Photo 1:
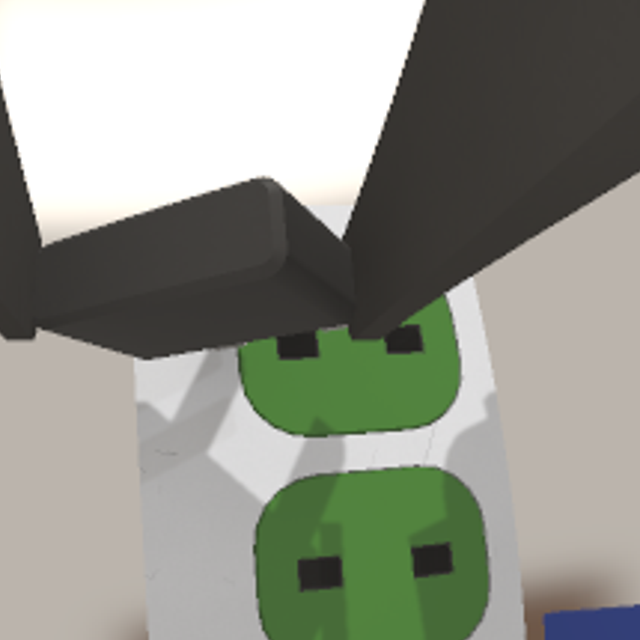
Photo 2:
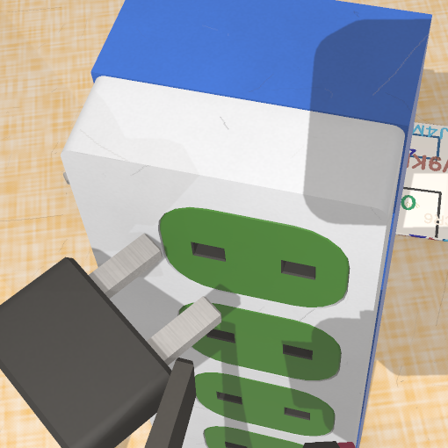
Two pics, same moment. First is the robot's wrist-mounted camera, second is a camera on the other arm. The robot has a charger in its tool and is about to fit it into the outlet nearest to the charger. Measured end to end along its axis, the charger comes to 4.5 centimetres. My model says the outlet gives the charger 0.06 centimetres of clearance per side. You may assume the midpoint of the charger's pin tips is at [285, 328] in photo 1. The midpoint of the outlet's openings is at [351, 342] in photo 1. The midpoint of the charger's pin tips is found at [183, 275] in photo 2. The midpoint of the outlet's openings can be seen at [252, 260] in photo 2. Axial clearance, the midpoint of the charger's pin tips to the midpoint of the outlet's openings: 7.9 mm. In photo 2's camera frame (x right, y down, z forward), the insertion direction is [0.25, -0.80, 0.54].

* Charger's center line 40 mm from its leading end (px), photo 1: [160, 266]
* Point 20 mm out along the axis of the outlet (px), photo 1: [380, 303]
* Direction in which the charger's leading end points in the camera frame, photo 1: [0.56, 0.16, 0.81]
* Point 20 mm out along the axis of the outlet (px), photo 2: [230, 334]
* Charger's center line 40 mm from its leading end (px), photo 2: [43, 384]
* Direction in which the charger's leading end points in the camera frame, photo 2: [0.75, -0.58, 0.30]
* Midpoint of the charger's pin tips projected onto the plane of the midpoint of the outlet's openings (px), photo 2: [193, 247]
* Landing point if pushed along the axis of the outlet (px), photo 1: [278, 343]
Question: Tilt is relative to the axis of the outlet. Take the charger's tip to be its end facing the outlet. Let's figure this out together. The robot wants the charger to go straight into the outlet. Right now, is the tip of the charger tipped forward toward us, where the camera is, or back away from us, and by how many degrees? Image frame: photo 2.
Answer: Forward toward us, 12 degrees.
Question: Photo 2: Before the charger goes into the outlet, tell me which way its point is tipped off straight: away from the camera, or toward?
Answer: Toward
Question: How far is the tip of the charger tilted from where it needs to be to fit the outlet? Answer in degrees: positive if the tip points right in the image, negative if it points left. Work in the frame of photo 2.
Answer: +33°
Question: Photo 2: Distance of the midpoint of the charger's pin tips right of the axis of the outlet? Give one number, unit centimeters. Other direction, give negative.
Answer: -1.45
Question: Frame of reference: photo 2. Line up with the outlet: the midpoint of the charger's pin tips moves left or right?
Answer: Right
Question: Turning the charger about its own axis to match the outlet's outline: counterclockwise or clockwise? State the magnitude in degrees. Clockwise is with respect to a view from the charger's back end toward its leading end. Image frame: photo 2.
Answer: Counterclockwise, 3 degrees
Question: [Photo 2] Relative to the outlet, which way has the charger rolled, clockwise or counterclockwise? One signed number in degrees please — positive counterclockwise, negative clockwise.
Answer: -3
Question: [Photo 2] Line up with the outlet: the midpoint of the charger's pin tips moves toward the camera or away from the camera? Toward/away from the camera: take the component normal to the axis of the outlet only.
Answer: Toward
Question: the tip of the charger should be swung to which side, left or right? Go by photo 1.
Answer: left
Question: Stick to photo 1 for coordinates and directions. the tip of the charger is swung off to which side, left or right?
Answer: right
